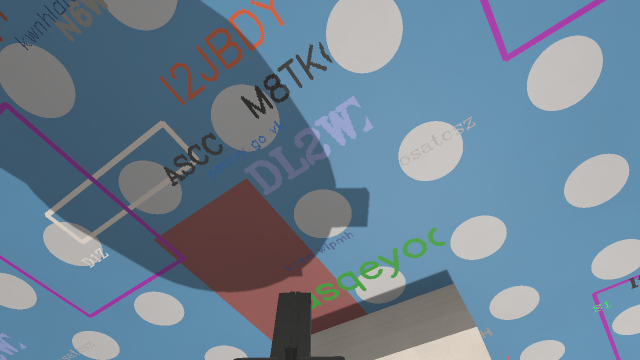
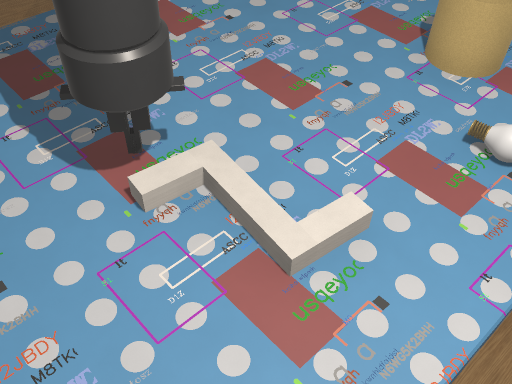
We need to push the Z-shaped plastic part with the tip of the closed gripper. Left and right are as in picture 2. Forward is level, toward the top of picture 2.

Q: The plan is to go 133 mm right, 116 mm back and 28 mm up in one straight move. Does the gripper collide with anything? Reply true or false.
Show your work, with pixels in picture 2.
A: Path of the gripper's tip: (135, 150) to (285, 228)
Height above the table: 13 mm to 41 mm
After 31 mm, a finger hits the Z-shaped plastic part at (164, 160).
Answer: true
